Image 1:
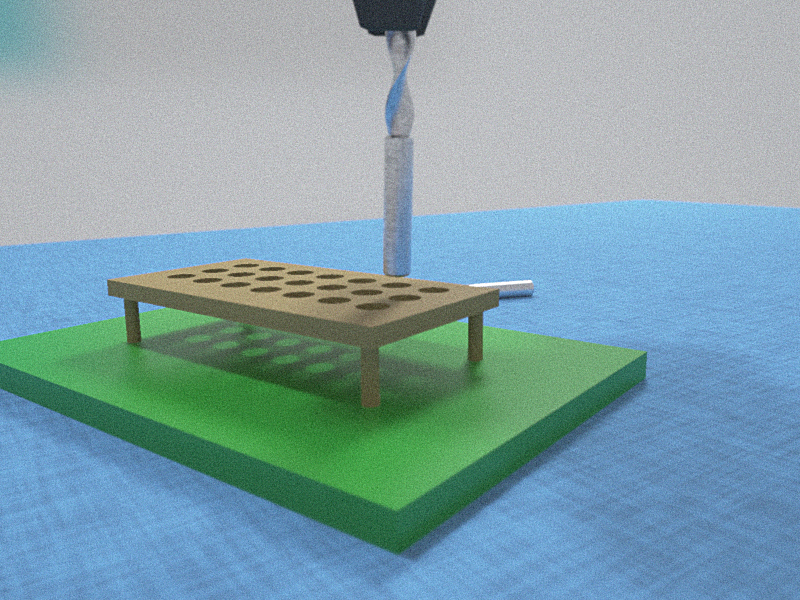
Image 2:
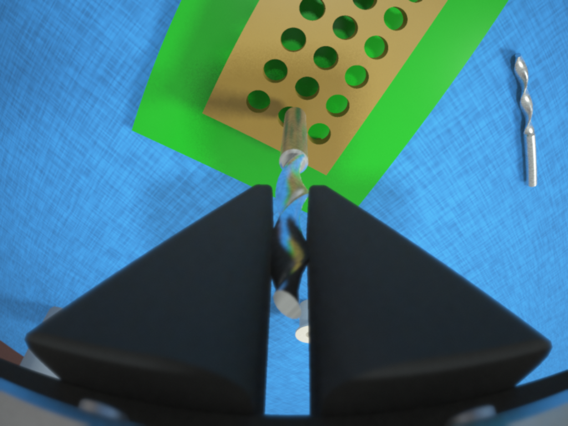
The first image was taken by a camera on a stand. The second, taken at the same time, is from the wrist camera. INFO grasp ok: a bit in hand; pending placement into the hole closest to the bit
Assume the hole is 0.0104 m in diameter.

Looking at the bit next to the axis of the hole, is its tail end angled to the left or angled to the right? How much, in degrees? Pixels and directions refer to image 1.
Right, 2 deg

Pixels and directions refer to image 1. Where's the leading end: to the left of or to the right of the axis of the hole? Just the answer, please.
Left

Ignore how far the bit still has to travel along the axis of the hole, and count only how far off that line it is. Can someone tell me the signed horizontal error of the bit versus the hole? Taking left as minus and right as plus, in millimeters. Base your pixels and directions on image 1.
-2.4 mm

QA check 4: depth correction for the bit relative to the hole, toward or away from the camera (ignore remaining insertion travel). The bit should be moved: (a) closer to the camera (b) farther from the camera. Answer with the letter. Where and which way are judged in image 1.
a

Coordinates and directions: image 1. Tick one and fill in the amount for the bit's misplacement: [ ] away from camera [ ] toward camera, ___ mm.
Away from camera, 2.9 mm

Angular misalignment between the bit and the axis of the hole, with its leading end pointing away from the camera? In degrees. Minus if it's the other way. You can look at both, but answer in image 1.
1

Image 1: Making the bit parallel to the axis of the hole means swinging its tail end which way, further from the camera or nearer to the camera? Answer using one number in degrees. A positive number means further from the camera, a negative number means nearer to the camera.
1
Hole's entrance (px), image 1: (404, 297)
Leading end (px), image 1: (396, 275)
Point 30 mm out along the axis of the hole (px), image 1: (403, 199)
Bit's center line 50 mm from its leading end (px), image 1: (399, 108)
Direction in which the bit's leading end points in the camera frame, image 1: [-0.02, 0.97, 0.23]
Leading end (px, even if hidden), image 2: (295, 116)
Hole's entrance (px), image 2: (289, 117)
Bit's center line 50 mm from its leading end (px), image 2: (293, 176)
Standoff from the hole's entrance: 6.6 mm
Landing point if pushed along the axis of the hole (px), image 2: (295, 111)
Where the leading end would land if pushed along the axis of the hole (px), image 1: (397, 296)

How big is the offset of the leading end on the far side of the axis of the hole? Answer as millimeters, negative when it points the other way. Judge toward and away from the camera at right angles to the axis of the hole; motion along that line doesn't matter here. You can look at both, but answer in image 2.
-2.8

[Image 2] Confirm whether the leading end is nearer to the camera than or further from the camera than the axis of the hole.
Nearer

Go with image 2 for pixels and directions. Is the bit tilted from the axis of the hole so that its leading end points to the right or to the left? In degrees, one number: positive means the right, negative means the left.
1
